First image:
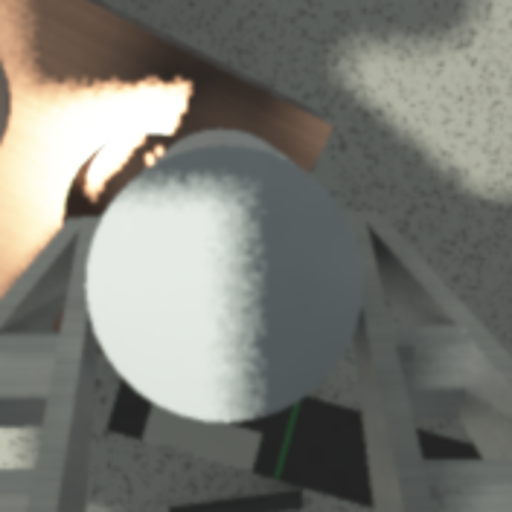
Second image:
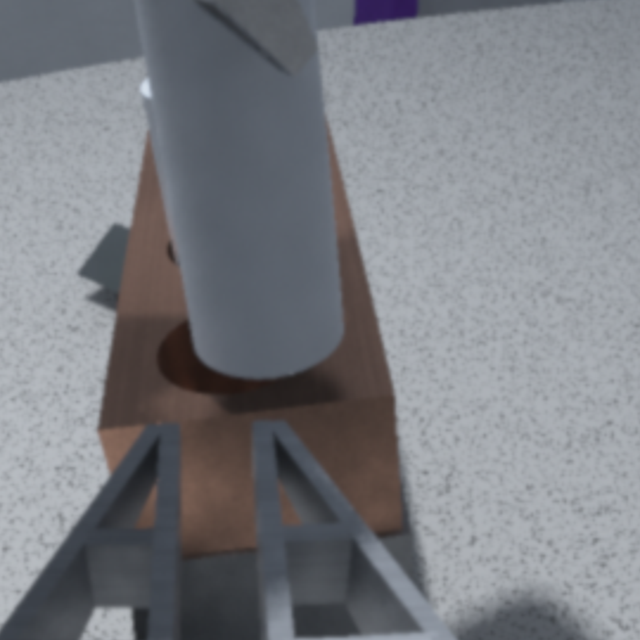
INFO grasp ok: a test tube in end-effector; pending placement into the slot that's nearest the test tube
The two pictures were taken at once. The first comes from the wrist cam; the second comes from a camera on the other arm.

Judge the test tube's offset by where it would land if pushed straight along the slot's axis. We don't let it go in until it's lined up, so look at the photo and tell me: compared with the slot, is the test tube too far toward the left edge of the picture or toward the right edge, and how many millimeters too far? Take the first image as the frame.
Toward the right edge, 11.2 mm

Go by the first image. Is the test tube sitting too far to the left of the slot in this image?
No

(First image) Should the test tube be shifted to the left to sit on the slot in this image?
Yes

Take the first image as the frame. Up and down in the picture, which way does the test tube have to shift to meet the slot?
Down

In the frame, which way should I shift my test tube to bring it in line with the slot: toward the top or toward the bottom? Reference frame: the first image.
bottom
